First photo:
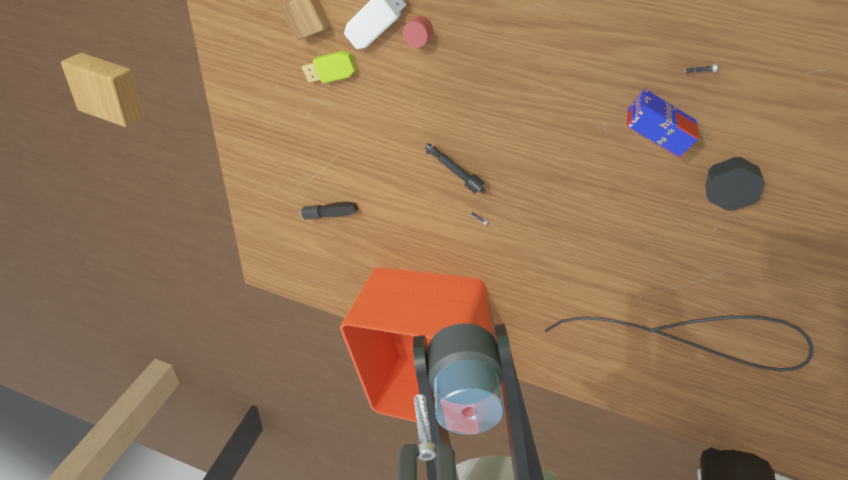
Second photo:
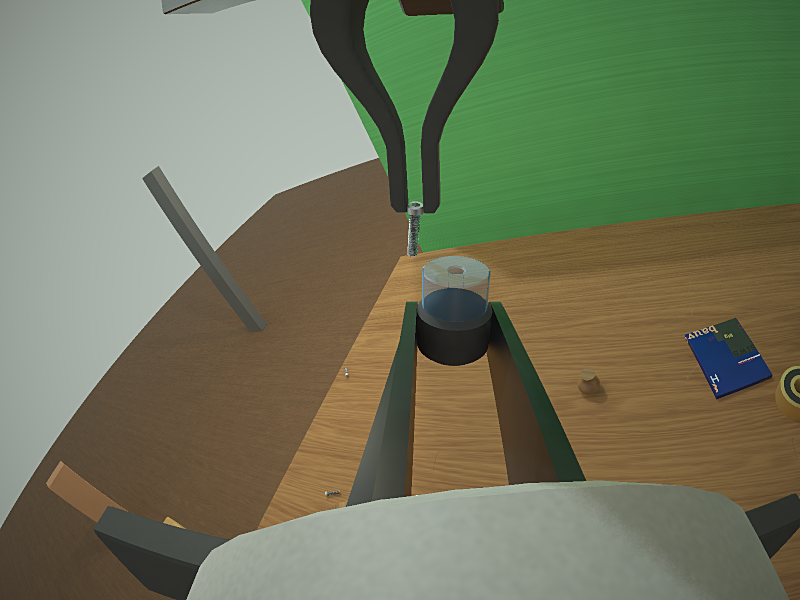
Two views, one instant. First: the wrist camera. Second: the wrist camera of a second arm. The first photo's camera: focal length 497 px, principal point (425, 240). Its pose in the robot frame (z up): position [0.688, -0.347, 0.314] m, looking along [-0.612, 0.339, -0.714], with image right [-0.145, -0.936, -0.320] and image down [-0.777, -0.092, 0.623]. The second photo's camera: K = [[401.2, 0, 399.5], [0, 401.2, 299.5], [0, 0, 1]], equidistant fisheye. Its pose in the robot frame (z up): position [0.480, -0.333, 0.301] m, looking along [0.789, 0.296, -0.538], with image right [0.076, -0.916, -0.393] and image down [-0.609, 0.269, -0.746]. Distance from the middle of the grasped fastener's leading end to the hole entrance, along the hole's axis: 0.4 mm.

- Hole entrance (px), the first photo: (469, 413)
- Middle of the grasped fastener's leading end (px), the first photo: (419, 397)
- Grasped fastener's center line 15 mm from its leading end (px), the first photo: (426, 453)
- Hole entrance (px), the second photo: (456, 269)
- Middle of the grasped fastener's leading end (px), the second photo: (412, 254)
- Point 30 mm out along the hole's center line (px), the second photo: (459, 157)
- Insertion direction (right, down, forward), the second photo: [0.03, 0.86, 0.51]
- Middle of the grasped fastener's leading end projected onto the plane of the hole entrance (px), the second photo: (412, 255)
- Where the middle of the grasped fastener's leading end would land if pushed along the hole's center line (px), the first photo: (419, 396)
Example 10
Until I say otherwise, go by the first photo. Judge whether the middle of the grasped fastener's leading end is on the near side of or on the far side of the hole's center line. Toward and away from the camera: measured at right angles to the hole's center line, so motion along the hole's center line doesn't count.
Near side
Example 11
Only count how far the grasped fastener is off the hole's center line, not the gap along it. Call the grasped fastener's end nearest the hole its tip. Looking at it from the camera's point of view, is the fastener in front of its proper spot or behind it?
front
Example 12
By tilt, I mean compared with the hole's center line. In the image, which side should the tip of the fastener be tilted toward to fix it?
Right
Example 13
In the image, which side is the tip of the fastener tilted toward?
Left
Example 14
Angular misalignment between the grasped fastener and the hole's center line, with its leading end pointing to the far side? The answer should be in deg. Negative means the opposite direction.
-7.9
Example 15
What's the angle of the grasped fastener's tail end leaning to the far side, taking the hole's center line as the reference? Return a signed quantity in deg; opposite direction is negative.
+7.9
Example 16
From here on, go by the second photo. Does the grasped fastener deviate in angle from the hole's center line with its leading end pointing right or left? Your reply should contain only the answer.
Left
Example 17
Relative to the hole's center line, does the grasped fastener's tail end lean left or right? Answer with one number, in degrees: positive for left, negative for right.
-4.6
